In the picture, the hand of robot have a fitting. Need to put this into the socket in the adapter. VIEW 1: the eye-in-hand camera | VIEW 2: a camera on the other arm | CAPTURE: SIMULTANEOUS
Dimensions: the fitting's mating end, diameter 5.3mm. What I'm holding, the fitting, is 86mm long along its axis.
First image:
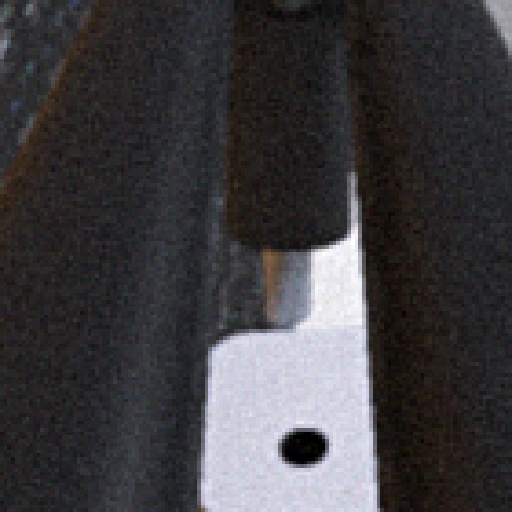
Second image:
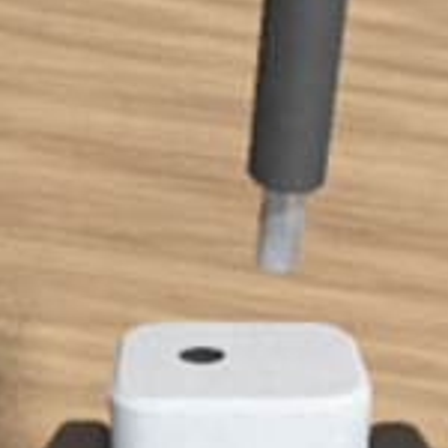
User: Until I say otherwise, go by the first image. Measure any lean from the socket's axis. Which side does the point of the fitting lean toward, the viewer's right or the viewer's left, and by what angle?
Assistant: The viewer's left, 6.5°
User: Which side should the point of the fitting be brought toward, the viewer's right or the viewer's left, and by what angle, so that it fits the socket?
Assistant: The viewer's right, 6.5°
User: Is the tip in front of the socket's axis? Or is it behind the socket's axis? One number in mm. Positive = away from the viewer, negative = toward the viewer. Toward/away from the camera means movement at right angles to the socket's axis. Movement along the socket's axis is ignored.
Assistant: +9.0
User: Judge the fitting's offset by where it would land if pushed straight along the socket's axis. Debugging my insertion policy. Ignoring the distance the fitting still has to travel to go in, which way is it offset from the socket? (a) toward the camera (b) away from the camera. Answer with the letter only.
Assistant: b
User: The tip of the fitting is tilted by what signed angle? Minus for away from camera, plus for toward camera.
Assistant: +3.7°
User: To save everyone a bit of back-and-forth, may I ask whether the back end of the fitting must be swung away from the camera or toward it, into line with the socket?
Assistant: Toward
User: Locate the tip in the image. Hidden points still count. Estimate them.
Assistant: (288, 312)
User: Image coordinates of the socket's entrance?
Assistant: (303, 447)
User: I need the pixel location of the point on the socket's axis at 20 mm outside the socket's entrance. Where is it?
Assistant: (284, 310)
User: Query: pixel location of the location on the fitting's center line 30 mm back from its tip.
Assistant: (288, 84)
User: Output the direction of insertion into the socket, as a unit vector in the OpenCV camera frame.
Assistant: [0.12, 0.90, 0.42]
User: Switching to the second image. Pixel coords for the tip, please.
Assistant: (276, 263)
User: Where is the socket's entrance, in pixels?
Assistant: (202, 355)
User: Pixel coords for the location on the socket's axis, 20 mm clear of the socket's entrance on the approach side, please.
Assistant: (201, 197)
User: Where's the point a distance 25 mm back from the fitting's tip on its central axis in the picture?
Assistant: (298, 57)
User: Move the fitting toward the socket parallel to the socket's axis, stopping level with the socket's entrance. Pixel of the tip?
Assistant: (274, 353)
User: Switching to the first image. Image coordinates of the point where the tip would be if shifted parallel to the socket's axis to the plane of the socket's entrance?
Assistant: (299, 388)
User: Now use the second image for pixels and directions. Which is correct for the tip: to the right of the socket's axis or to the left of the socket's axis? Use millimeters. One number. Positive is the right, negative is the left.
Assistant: +9.0
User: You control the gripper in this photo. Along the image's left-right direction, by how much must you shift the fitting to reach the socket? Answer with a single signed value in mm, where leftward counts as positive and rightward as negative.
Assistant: +9.0 mm
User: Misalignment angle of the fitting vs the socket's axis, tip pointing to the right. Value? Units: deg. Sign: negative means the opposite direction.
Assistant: -4.4
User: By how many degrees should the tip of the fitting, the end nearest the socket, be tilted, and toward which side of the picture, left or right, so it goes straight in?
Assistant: 4.4° to the right
